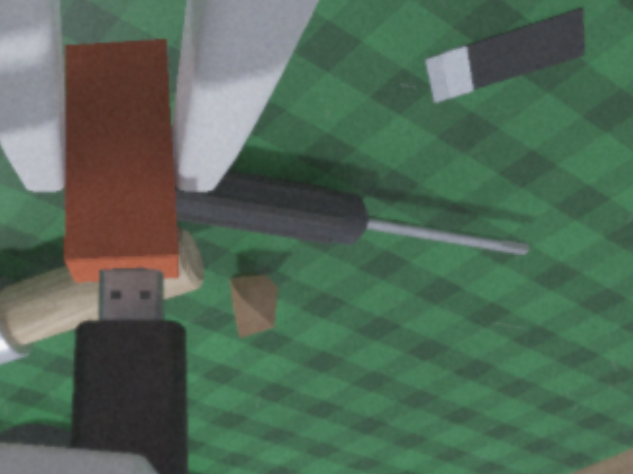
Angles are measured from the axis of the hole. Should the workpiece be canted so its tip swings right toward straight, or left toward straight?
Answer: Left
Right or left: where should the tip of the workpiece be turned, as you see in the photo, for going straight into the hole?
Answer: left
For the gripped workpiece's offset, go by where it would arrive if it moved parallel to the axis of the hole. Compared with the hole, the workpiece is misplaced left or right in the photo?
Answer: Right
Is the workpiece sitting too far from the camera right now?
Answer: No
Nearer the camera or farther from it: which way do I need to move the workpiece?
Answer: Farther from it.
